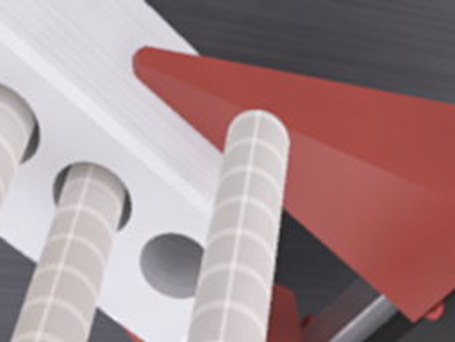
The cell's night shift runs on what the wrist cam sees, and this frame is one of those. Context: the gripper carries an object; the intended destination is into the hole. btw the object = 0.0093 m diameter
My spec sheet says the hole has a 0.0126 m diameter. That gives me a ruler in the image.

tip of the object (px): [258, 141]
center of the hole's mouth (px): [176, 267]
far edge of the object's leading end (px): [252, 170]
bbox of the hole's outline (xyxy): [139, 233, 213, 298]
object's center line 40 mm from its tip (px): [233, 298]
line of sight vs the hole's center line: 34°
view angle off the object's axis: 27°
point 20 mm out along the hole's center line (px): [162, 339]

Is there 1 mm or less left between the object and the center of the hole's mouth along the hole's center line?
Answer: yes
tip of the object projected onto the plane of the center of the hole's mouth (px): [258, 139]

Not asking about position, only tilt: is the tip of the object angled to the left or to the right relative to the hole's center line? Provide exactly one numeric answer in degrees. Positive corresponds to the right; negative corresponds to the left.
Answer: 1

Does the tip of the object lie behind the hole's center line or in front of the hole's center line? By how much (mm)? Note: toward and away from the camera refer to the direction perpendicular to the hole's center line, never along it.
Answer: in front, 24.8 mm

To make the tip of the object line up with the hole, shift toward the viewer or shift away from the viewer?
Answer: away
